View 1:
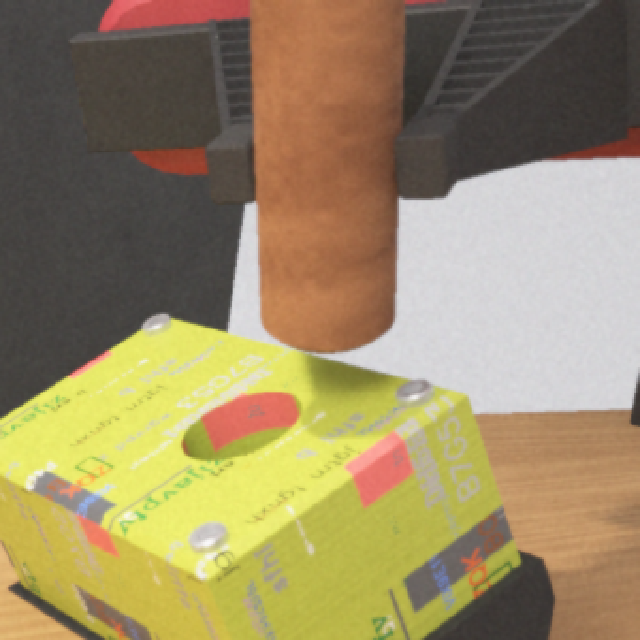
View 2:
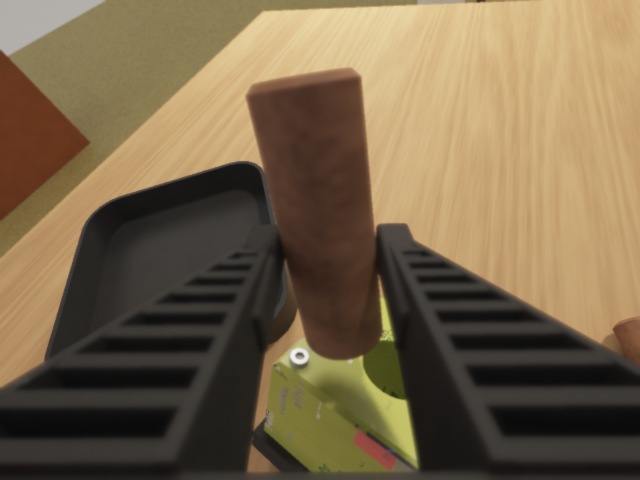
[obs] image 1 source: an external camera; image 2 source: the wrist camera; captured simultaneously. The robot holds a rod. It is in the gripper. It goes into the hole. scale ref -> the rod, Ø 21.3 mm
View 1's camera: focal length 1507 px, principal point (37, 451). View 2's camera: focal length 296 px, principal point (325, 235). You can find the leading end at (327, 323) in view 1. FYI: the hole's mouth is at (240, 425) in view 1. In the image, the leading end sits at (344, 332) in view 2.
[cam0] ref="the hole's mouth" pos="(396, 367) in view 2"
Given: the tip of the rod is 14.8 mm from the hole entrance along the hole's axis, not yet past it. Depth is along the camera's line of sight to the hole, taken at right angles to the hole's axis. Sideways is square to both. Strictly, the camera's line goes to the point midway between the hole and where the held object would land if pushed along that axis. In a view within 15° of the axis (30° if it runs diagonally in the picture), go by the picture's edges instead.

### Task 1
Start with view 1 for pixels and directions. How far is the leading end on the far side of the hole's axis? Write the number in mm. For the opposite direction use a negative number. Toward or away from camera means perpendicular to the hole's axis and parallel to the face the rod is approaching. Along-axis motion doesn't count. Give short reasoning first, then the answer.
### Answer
View 1: leading end at (327, 323), hole at (240, 425)
View 2: leading end at (344, 332), hole at (396, 367)
Let g be the gap along the axis, d the offset away from view 1's camera, and s the offset to the right in view 1
s ≈ 18.9 mm
In view 1 it looks 10.1 mm out along the axis: 0.9 g + 0.44 d - 0.02 s = 10.1
In view 2 it looks -15.8 mm across the axis (right is positive): 0.83 d - 0.55 s = -15.8
Solving: g = 14.8 mm, d = -6.5 mm
Answer: -6.5

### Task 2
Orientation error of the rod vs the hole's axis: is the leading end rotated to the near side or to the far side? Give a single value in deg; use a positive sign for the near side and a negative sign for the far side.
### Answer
-9

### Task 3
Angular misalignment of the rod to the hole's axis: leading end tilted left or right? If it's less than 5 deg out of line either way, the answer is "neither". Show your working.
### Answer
Leading end at (327, 323)
50 mm back along its center line: (327, 17)
If it were straight, that would be at (223, 28)
The difference has a component of 98.3 px right
At about 7.16 px/mm, that's 98.3 / 7.16 = 13.7 mm
Its rear end leans asin(13.7 / 50) = 16° that way, so its leading end points left
Answer: left
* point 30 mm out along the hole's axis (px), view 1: (179, 270)
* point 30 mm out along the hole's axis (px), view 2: (427, 291)
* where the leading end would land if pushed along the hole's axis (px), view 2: (334, 368)
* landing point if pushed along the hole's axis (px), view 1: (355, 401)

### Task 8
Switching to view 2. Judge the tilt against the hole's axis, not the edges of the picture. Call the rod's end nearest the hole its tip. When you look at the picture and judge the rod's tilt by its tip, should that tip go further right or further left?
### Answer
The tip should go further left.

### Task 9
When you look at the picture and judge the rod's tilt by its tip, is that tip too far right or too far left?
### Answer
The tip is too far right.

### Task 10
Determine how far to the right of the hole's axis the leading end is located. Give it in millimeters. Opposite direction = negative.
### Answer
-17.1
